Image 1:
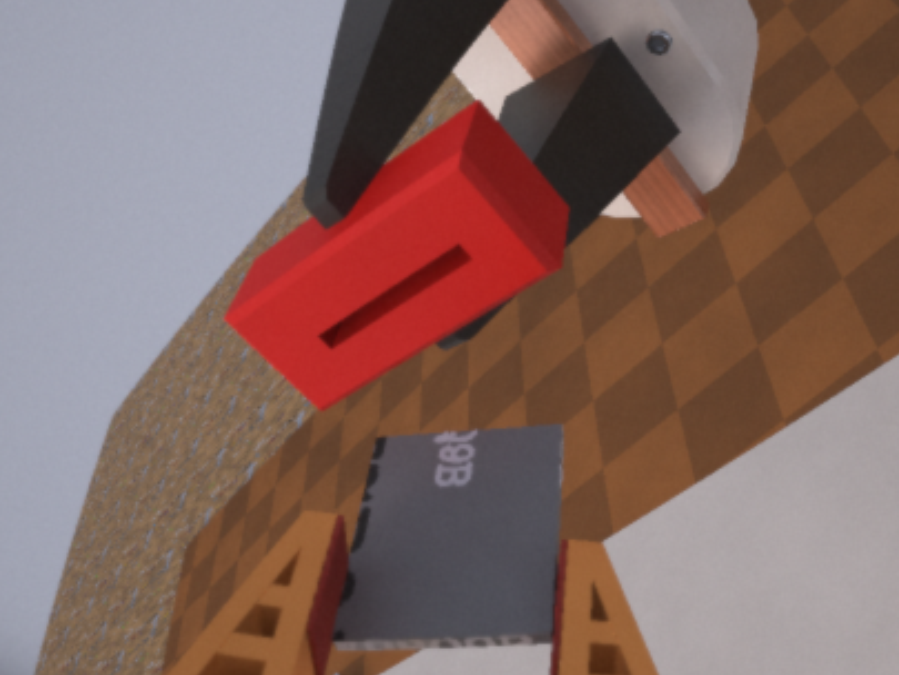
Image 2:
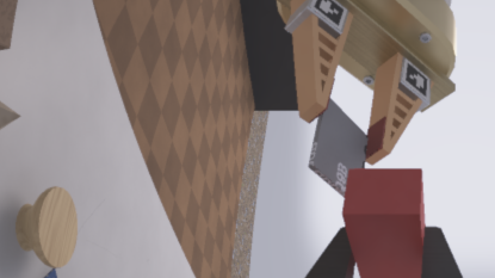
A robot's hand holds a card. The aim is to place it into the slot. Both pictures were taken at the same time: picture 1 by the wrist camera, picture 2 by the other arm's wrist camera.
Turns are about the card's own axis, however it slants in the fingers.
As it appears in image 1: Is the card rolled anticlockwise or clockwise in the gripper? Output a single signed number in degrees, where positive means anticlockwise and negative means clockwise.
12
